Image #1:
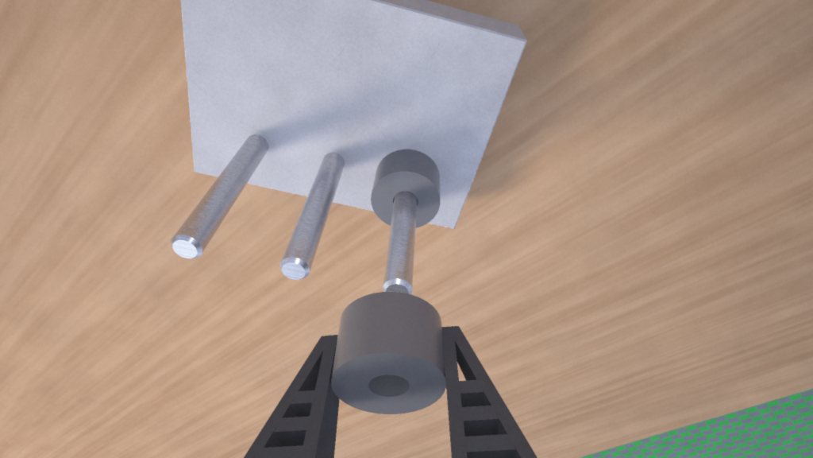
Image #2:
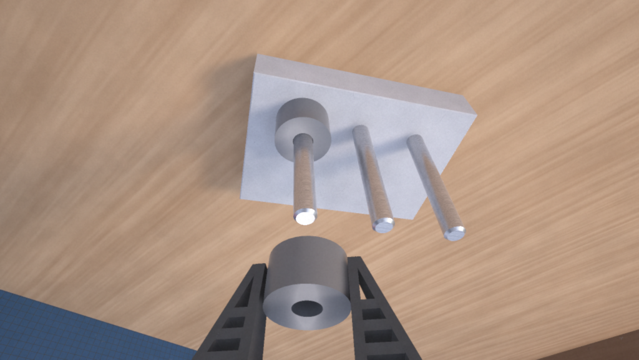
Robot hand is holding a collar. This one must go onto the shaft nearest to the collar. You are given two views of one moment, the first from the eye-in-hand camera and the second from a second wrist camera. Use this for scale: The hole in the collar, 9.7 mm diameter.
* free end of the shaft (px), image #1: [397, 292]
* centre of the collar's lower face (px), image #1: [390, 324]
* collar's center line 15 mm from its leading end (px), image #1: [389, 375]
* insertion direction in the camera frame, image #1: [0.05, -0.61, 0.79]
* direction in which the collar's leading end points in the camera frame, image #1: [0.00, -0.64, 0.77]
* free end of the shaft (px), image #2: [305, 218]
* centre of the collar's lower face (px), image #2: [308, 261]
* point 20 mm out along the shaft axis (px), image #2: [306, 264]
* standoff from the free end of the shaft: 16 mm
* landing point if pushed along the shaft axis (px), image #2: [307, 225]
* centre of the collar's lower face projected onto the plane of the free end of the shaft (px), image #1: [395, 282]
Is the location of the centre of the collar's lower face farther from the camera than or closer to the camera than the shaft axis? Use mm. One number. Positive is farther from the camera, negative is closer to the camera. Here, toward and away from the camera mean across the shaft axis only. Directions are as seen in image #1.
-4
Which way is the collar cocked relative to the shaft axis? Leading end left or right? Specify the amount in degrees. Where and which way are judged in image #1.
left, 3 deg
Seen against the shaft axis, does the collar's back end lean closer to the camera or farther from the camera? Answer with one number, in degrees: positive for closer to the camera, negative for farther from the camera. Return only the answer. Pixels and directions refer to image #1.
-2
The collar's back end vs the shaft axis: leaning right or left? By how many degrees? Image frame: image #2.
left, 3 deg
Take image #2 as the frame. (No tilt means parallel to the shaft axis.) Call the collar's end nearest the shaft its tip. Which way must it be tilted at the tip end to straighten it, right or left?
left
